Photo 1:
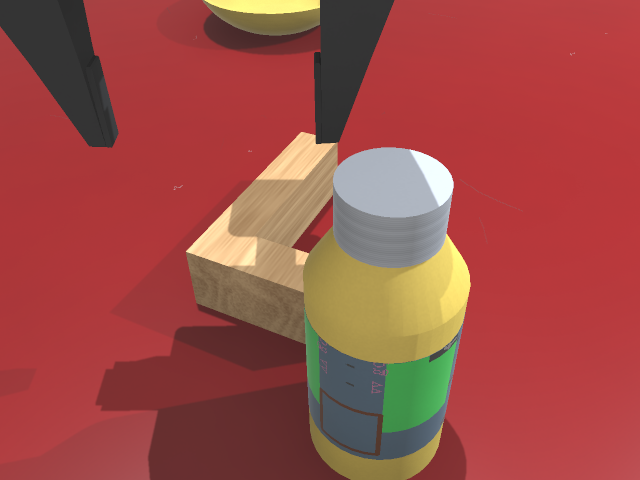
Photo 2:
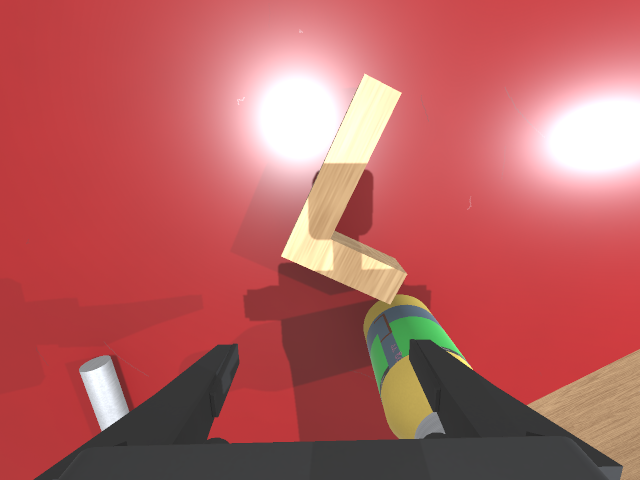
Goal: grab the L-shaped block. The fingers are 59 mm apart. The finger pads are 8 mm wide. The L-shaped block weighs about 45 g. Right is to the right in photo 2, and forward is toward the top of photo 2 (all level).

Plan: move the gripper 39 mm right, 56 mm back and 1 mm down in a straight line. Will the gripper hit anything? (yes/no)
yes
